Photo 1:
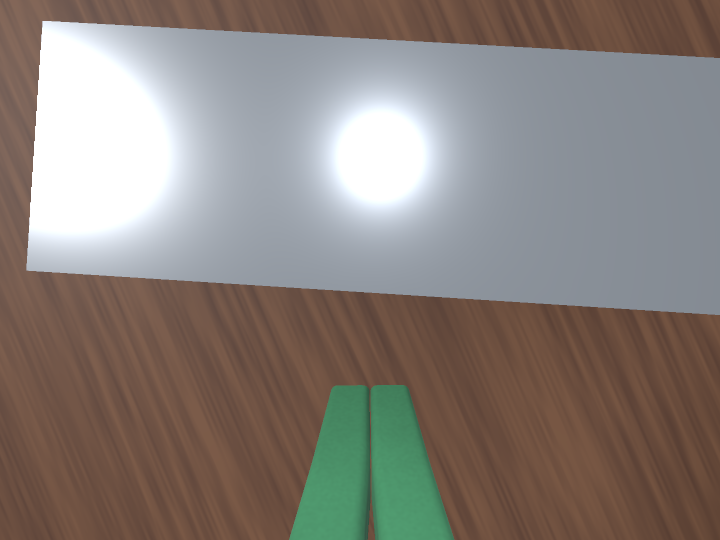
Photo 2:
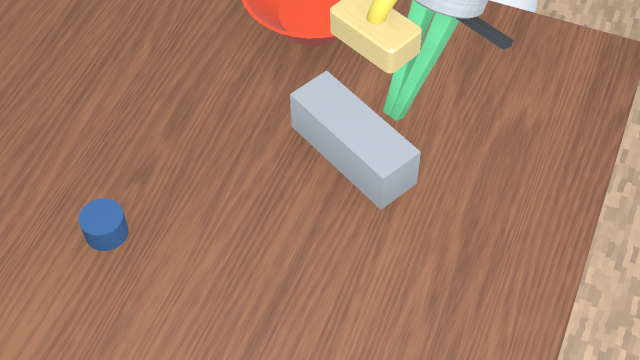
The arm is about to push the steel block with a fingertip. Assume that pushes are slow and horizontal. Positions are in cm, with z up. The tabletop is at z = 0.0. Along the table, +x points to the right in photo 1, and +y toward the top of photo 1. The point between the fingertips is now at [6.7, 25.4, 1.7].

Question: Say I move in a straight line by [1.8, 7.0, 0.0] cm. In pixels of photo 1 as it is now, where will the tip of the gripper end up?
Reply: [459, 57]

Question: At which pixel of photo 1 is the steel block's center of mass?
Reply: [385, 189]

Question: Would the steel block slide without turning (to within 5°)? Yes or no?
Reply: No
